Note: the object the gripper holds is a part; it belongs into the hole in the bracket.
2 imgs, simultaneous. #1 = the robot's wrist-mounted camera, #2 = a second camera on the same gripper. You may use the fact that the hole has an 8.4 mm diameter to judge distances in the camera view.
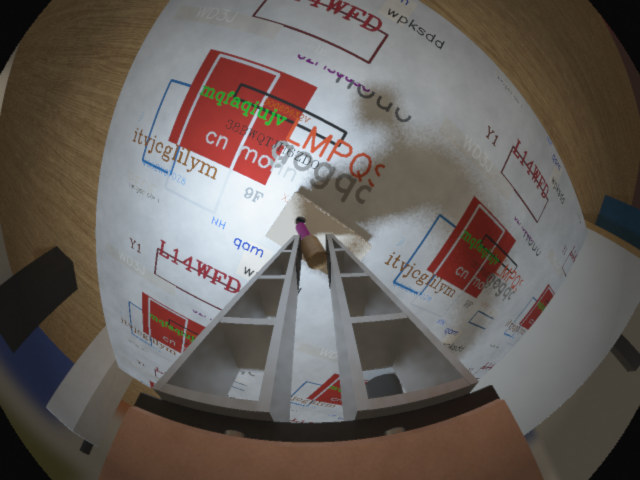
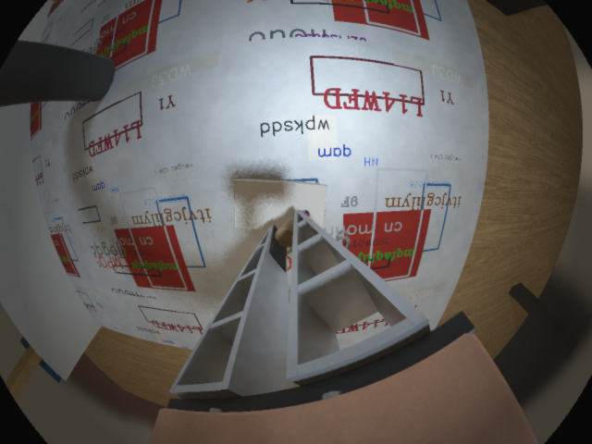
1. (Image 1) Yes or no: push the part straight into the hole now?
No. Tilt the part's tail end 19 degrees left and 7 degrees closer to the camera, pivoting on its tip. Move the part 1.8 mm closer to the camera. Then slide it straight in.
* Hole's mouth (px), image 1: x=300, y=221
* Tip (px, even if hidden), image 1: x=300, y=226
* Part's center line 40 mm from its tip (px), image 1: x=315, y=256
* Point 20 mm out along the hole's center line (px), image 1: x=299, y=230
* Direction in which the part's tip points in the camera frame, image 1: [-0.32, -0.52, 0.79]
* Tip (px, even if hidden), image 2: x=304, y=215
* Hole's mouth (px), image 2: x=304, y=214
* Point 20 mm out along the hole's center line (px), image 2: x=306, y=223
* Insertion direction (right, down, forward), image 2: [-0.03, -0.38, 0.92]
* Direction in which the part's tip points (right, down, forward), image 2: [0.32, -0.36, 0.88]
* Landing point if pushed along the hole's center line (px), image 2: x=303, y=213
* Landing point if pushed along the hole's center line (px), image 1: x=300, y=223
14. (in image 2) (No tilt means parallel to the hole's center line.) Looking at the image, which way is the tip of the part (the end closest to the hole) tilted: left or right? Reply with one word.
right
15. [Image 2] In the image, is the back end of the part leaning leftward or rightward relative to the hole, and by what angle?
Leftward, 20°
